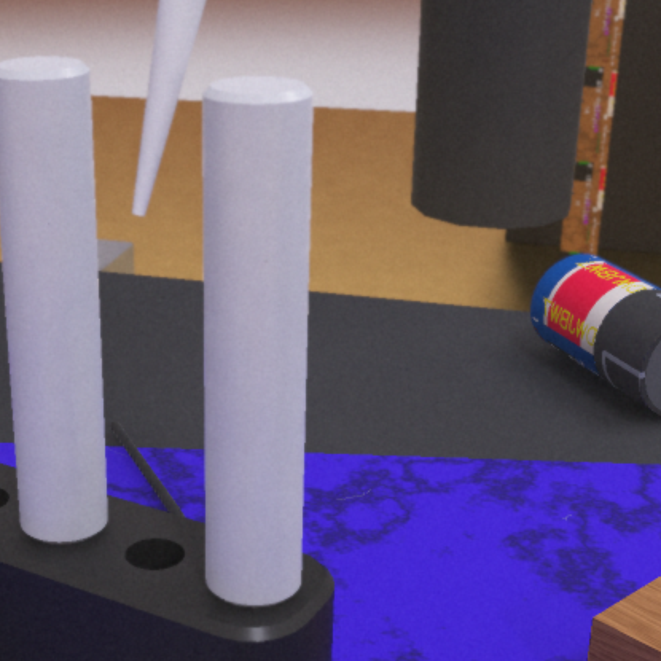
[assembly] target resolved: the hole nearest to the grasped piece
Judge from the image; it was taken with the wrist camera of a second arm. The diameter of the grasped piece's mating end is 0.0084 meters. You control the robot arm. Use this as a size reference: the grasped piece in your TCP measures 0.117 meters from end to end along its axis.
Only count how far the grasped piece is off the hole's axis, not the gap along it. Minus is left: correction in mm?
1.1 mm
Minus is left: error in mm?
-1.1 mm
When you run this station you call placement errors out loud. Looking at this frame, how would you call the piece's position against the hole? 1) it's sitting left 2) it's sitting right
1
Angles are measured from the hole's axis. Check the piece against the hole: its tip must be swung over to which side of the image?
Right
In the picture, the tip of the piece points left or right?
left
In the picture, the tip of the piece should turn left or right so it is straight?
right
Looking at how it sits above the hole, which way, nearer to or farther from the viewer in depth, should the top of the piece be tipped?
Toward the viewer
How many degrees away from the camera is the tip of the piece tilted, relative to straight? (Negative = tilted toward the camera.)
-7°
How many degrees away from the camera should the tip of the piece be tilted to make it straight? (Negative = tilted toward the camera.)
7°
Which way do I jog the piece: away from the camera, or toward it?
away
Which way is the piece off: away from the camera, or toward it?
toward
